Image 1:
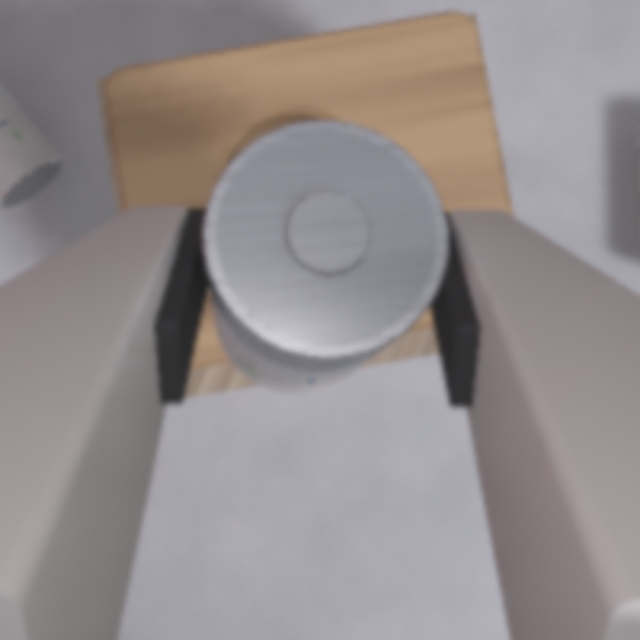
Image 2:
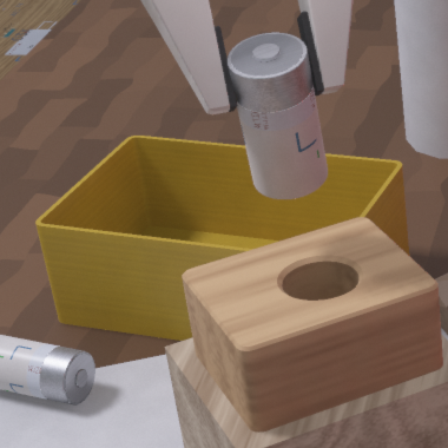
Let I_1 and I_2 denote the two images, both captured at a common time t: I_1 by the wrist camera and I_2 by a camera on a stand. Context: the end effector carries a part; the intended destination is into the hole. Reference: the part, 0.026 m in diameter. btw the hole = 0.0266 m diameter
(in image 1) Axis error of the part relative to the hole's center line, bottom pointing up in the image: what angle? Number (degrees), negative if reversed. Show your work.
Bottom at x=296, y=311
50 mm back along its center line: x=327, y=234
If it were straight, that would be at x=285, y=318
The difference has a component of 84.1 px up in the image
At about 9.6 px/mm, that's 84.1 / 9.6 = 8.8 mm
Its top leans asin(8.8 / 50) = 10° that way, so its bottom points down in the image
Answer: -10

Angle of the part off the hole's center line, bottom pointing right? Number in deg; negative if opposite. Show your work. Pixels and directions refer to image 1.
Bottom at x=296, y=311
50 mm back along its center line: x=327, y=234
If it were straight, that would be at x=285, y=318
The difference has a component of 41.6 px right
At about 9.6 px/mm, that's 41.6 / 9.6 = 4.3 mm
Its top leans asin(4.3 / 50) = 5° that way, so its bottom points left
Answer: -5

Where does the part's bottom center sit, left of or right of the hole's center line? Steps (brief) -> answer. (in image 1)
Bottom at x=296, y=311, hole at x=292, y=180
Gap along the axis ≈ 27.6 mm
Pushed straight in, it lands at x=299, y=308
Its miss has a component of 7.0 px right
Scale that way ≈ 5.29 px/mm
Offset = 7.0 / 5.29 = 1.3 mm
Answer: Right

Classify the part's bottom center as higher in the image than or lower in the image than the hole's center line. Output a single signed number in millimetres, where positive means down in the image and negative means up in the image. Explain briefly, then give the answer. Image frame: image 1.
Bottom at x=296, y=311, hole at x=292, y=180
Gap along the axis ≈ 27.6 mm
Pushed straight in, it lands at x=299, y=308
Its miss has a component of 128.3 px down in the image
Scale that way ≈ 5.28 px/mm
Offset = 128.3 / 5.28 = 24.3 mm
Answer: 24.3
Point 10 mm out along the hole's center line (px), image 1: x=291, y=173
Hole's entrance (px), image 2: x=320, y=277
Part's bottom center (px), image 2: x=290, y=176
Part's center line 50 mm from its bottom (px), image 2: x=266, y=54
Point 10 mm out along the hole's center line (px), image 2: x=317, y=252
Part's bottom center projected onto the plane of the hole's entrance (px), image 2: x=299, y=245
